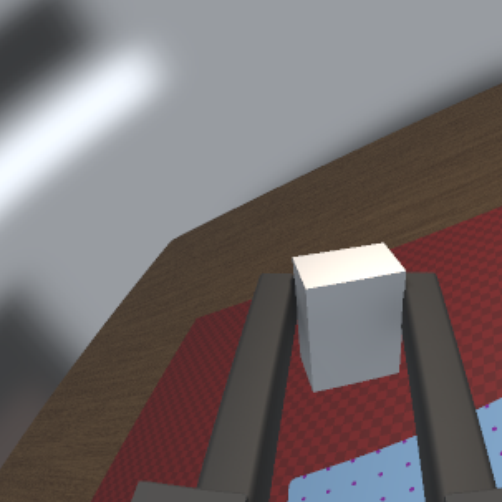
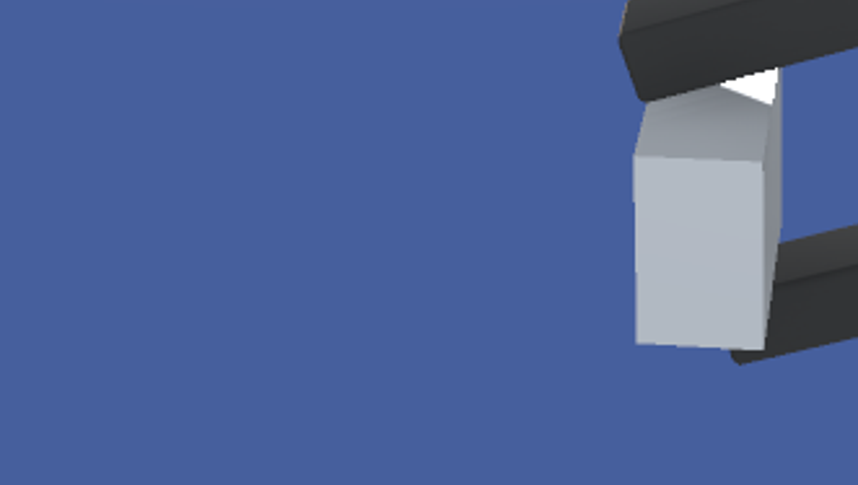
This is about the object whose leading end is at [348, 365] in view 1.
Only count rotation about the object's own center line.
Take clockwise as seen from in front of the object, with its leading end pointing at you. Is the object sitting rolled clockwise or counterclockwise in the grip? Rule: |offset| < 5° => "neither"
Clockwise
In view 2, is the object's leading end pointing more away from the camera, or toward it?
Toward
